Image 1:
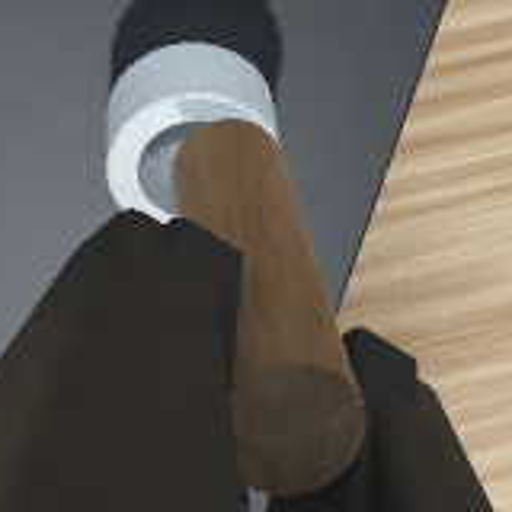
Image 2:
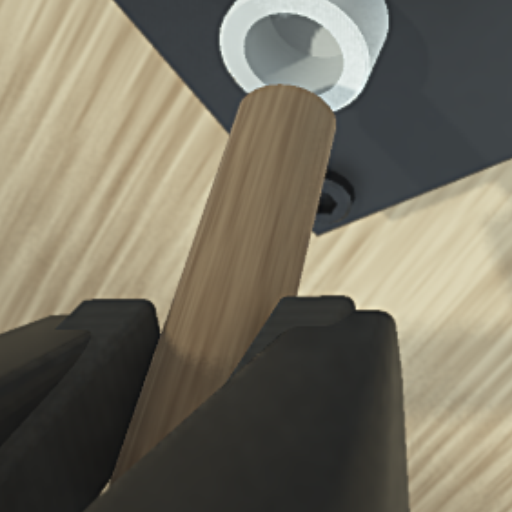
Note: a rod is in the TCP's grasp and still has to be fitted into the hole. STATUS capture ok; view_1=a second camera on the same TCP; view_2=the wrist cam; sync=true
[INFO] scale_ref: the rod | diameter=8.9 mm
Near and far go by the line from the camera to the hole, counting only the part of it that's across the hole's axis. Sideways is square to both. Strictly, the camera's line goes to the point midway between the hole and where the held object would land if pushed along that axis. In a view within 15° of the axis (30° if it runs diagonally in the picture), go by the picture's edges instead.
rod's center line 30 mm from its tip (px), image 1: (274, 358)
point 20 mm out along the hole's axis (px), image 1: (207, 320)
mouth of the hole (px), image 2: (294, 56)
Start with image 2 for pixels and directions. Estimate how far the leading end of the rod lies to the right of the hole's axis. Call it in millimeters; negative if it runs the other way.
+2.3
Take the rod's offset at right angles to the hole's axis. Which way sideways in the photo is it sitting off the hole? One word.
right
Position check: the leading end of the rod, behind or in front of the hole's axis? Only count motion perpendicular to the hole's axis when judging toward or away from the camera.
behind
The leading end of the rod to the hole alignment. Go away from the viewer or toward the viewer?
toward
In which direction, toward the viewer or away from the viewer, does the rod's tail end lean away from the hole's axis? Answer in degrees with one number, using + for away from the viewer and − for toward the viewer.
+5
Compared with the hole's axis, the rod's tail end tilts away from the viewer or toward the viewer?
away
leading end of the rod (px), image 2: (287, 119)
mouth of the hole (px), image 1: (195, 170)
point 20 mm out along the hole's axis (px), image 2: (219, 184)
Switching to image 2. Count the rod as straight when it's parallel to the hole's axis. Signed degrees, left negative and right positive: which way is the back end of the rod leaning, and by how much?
+8°
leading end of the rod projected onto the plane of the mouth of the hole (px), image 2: (303, 90)
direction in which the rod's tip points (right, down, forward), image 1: [-0.20, -0.31, 0.93]
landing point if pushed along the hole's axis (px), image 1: (224, 136)
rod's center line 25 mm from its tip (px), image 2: (223, 343)
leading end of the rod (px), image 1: (228, 170)
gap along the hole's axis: 5.1 mm
